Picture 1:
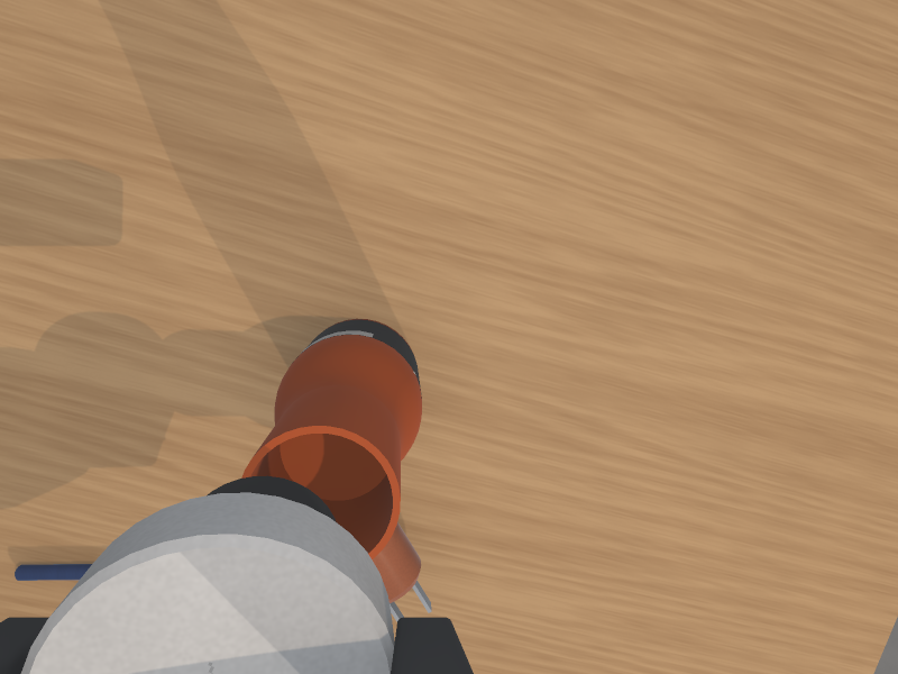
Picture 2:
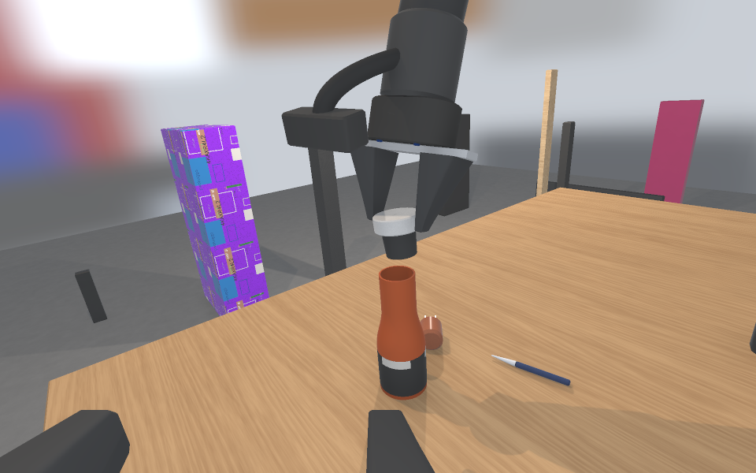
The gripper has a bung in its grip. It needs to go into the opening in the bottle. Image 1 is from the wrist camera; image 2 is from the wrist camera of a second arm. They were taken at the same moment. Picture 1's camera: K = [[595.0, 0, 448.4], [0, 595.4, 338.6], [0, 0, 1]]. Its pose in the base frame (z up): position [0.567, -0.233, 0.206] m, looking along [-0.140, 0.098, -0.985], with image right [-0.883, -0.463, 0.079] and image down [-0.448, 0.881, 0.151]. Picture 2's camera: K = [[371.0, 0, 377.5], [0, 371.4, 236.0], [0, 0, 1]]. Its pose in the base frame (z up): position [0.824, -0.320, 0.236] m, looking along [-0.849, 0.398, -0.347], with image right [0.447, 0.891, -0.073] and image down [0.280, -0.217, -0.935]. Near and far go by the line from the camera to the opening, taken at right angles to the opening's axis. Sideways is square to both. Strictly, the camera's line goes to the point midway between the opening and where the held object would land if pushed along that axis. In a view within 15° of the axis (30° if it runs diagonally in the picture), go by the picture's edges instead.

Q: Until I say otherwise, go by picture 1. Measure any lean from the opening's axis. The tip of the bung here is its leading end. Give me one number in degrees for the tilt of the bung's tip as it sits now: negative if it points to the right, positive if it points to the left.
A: +5°
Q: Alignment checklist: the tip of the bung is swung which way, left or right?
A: left
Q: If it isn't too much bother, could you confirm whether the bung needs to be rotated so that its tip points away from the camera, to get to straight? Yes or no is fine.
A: No
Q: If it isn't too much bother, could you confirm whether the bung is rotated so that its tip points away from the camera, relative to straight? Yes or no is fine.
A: Yes
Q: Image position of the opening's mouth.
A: [319, 503]
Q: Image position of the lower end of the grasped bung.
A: [260, 551]
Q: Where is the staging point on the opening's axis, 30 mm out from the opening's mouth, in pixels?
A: [293, 586]
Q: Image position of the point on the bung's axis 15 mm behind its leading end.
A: [246, 603]
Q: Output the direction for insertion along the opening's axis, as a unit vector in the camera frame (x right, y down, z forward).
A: [-0.08, -0.15, 0.99]
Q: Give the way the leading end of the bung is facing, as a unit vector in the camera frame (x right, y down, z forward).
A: [-0.17, -0.14, 0.98]
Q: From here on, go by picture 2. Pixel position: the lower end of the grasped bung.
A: [401, 253]
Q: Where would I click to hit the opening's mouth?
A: [396, 273]
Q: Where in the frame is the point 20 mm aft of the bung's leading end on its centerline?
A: [398, 231]
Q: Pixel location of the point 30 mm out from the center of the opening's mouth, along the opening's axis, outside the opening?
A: [394, 242]
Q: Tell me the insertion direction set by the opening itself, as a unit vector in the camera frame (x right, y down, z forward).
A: [0.07, 0.93, 0.35]
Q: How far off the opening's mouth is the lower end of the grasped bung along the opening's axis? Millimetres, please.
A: 21 mm
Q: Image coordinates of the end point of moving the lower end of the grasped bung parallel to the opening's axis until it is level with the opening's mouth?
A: [402, 275]
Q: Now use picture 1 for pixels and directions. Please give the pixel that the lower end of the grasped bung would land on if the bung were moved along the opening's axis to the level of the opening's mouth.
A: [284, 500]
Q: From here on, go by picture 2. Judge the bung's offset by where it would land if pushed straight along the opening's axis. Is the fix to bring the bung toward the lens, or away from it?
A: Away from the lens, 5 mm.
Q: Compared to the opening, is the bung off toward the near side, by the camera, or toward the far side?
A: Toward the near side, 5 mm.
